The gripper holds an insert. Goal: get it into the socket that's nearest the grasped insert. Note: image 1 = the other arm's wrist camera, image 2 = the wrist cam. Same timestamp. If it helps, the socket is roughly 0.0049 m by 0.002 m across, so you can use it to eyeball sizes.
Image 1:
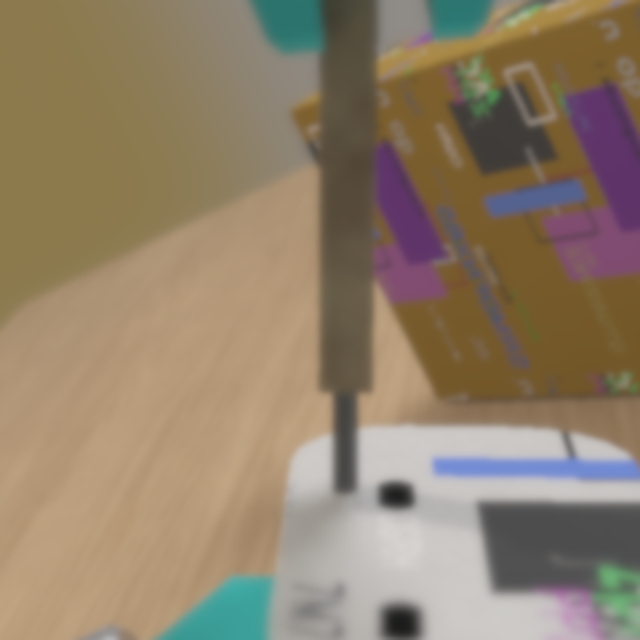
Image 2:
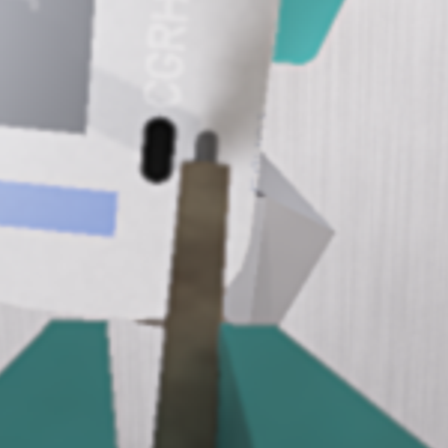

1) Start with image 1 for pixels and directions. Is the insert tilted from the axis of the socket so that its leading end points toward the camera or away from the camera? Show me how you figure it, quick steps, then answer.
Leading end at (344, 481)
20 mm back along its center line: (347, 144)
If it were straight, that would be at (348, 142)
The difference has a component of 1.8 px toward the camera
At about 2.77 px/mm, that's 1.8 / 2.77 = 0.6 mm
Its tail end leans asin(0.6 / 20) = 2° that way, so its leading end points away from the camera
Answer: away
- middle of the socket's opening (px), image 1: (396, 494)
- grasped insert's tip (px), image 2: (205, 159)
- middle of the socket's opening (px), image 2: (158, 150)
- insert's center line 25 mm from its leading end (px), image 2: (187, 388)
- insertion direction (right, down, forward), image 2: [0.10, -0.52, 0.85]
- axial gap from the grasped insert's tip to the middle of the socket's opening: 0.9 mm
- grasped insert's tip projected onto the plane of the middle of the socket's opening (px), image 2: (206, 151)
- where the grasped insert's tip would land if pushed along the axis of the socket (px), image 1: (344, 495)

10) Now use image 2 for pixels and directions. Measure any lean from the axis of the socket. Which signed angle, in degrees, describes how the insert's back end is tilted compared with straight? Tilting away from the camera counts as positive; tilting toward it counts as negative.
-2°

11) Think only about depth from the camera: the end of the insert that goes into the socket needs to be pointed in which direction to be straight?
Toward the camera

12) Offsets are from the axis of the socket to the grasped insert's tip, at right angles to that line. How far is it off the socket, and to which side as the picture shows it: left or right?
3.1 mm to the right

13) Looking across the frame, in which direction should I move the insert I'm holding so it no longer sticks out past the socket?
To the left.
